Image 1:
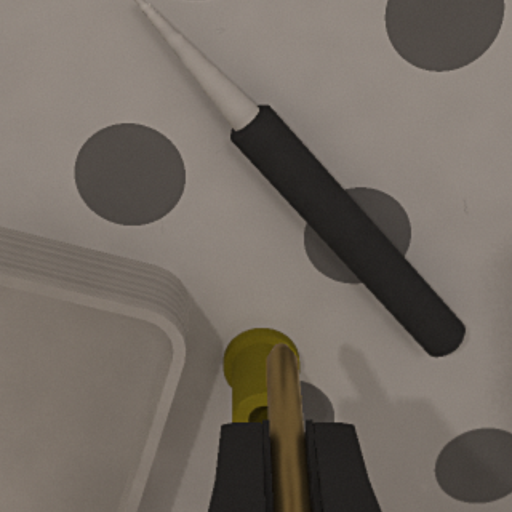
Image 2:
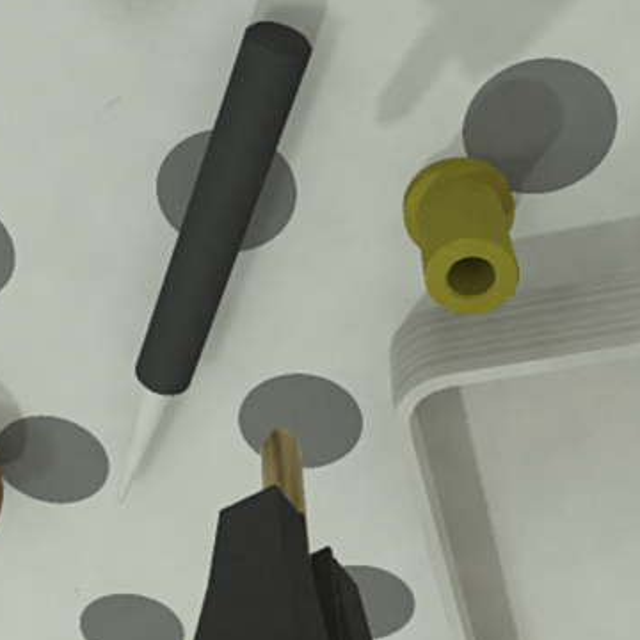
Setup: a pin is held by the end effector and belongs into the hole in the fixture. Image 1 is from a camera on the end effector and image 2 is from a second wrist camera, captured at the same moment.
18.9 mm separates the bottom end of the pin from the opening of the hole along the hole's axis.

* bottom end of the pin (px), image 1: (281, 349)
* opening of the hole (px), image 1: (265, 421)
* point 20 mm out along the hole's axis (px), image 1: (269, 492)
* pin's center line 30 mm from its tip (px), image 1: (290, 489)
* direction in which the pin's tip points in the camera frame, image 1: [0.00, -0.46, 0.89]
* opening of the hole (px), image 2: (471, 278)
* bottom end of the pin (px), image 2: (279, 435)
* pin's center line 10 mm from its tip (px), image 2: (283, 485)
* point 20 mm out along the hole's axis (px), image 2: (489, 365)
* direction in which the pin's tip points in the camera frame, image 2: [0.00, -0.46, 0.89]
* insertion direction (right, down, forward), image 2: [0.09, -0.49, 0.87]
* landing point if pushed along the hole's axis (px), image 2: (285, 350)
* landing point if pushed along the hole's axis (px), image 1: (275, 292)
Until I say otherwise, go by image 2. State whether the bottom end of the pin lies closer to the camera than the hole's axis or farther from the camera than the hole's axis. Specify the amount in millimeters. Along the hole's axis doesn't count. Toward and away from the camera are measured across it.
farther, 12.0 mm
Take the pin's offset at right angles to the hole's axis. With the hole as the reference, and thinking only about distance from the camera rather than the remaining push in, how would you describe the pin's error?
Further from the camera than the target
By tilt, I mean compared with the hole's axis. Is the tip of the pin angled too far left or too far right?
Too far left
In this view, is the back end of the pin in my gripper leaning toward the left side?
No
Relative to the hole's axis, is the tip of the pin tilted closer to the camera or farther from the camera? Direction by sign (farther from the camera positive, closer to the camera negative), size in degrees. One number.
2
